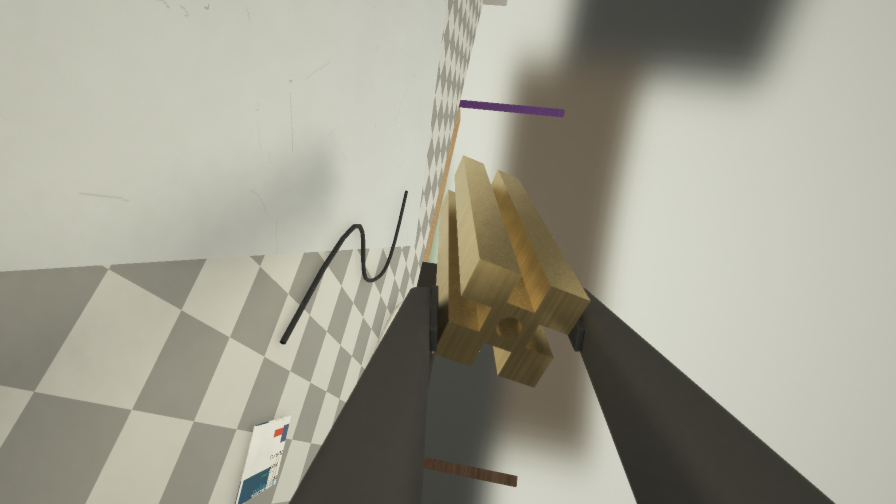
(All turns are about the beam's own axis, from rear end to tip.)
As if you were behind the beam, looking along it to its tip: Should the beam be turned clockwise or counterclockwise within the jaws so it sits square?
Counterclockwise

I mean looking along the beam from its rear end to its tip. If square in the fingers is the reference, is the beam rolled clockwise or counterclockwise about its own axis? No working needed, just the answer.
Clockwise

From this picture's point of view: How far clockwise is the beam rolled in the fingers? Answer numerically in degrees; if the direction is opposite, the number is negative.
23

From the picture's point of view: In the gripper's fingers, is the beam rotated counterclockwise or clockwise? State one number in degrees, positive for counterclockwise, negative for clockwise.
-23
